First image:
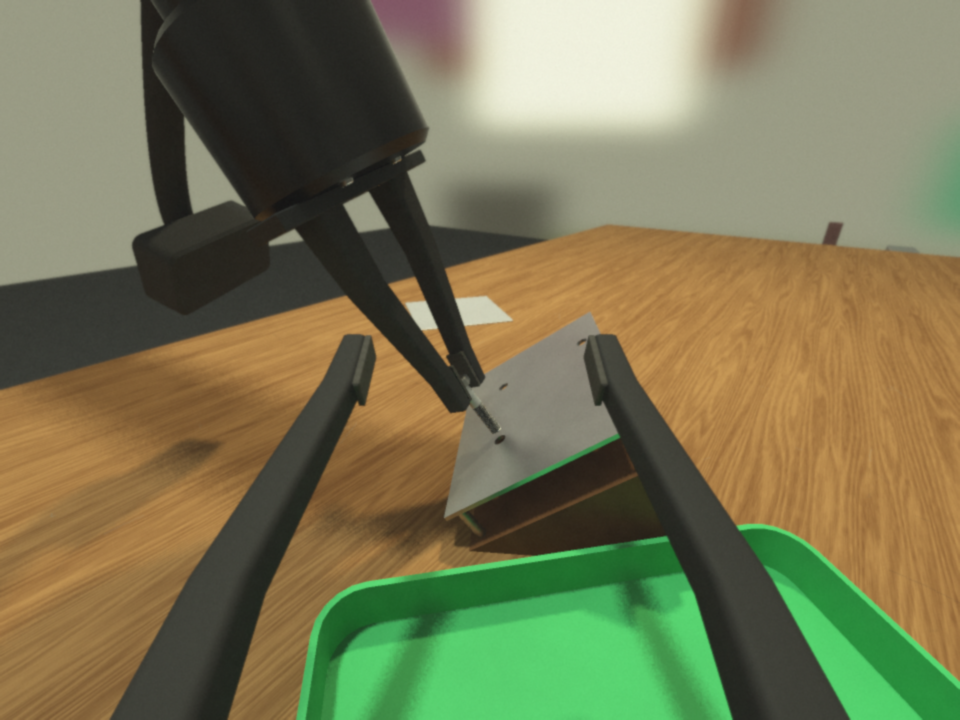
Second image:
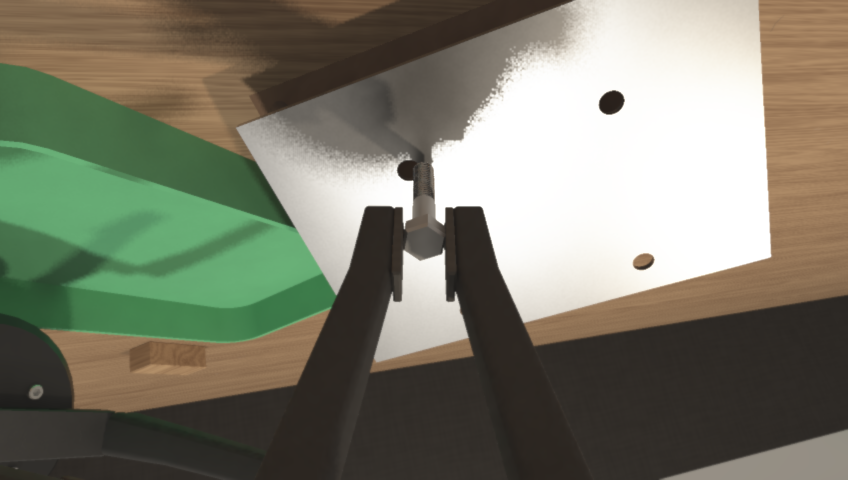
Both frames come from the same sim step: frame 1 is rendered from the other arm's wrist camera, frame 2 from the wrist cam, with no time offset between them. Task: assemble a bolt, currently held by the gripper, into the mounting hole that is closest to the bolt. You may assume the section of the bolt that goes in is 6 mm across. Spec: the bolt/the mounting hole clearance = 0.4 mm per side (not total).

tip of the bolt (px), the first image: (496, 430)
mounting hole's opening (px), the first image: (499, 439)
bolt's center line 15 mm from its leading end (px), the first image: (479, 408)
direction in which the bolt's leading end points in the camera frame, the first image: [0.57, 0.76, 0.30]
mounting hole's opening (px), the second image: (408, 170)
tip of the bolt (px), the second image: (423, 171)
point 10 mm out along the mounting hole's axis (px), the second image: (408, 188)
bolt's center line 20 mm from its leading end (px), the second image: (424, 209)
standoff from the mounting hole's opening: 3.2 mm
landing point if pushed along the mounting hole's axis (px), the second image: (423, 165)
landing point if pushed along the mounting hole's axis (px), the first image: (500, 434)
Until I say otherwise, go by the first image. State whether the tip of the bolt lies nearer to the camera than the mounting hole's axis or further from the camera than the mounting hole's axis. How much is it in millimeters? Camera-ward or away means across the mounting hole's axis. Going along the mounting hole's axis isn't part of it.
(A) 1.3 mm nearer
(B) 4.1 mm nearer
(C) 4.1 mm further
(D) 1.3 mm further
C
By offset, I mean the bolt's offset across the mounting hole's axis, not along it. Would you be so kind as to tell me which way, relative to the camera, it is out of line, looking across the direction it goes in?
Away from the camera
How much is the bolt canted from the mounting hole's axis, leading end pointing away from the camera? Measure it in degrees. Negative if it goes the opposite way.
0
